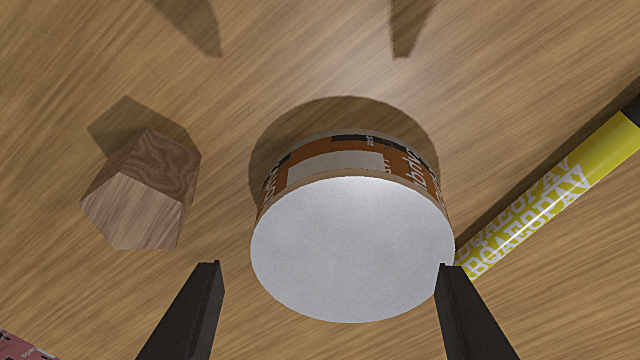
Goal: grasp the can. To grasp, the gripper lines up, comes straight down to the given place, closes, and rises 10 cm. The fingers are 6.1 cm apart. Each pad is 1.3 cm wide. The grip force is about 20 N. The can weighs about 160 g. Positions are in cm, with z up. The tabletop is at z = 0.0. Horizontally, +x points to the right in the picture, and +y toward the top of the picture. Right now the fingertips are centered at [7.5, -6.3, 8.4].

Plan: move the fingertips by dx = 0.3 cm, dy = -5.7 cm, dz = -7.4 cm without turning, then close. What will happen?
A finger hits the can on the way in.

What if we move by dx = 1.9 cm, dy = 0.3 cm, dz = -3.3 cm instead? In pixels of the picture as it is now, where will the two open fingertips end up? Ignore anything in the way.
[296, 197] and [479, 199]

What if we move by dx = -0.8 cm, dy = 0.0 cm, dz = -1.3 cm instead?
[203, 244] and [402, 246]

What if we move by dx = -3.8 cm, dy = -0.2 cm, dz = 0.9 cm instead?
[79, 304] and [301, 308]

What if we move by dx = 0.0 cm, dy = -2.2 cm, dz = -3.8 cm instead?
[248, 240] and [410, 242]

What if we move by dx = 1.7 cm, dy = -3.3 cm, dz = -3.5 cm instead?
[293, 267] and [452, 270]

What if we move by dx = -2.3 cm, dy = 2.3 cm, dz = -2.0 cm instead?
[146, 169] and [354, 171]

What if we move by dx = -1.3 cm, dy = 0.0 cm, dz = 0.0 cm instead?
[178, 274] and [392, 278]
